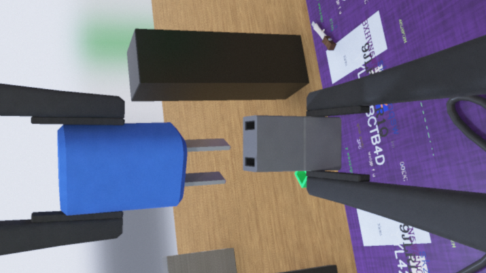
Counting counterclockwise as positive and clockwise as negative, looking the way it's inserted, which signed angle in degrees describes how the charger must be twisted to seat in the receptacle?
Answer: 24°
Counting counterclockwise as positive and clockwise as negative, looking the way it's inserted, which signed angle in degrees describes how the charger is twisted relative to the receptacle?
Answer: -24°
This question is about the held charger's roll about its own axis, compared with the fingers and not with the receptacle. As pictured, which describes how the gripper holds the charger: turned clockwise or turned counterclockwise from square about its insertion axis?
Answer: It's held turned clockwise from square.
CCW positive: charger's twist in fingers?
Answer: -18°
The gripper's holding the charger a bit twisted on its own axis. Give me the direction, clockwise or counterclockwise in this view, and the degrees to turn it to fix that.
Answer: Counterclockwise, 18°
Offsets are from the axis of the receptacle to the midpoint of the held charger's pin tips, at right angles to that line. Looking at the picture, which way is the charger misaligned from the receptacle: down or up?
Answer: Down
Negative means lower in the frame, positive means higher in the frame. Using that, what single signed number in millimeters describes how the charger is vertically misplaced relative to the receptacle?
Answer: -6 mm
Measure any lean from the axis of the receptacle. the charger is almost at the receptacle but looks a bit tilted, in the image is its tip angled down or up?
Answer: its tip is angled up.
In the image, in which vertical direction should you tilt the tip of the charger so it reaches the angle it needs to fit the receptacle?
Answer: Down
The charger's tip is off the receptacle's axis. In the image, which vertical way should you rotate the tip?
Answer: Down
